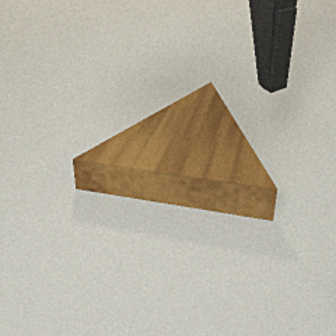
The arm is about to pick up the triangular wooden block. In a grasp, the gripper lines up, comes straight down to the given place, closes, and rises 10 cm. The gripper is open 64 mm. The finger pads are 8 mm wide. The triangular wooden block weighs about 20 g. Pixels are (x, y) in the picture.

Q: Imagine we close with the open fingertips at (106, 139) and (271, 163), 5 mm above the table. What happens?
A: It's held firmly, and lifts cleanly.
